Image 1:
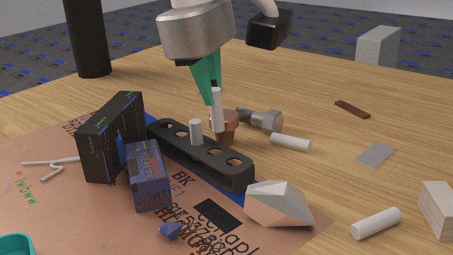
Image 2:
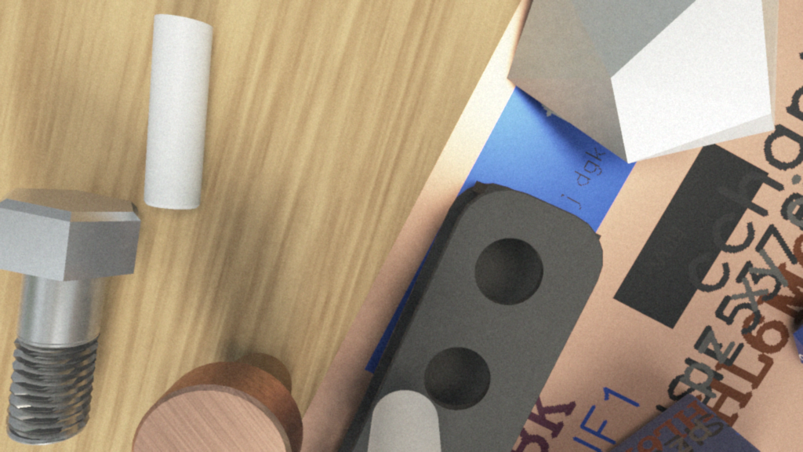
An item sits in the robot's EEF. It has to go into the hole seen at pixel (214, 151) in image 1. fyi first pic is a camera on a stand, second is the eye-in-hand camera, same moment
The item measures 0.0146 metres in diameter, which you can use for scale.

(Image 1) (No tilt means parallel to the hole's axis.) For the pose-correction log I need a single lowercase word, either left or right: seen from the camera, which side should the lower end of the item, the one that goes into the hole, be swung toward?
left
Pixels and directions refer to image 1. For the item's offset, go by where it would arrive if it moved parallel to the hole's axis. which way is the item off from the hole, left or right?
right
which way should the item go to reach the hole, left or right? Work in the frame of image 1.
left
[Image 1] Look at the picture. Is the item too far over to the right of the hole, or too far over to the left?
right
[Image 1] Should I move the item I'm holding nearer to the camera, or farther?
I should move it nearer.
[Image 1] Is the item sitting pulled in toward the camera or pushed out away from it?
Pushed out away from the camera, 12.3 mm.
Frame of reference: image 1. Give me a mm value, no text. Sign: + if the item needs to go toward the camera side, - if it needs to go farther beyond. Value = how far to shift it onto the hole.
12.3
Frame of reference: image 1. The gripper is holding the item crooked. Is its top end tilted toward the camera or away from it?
away
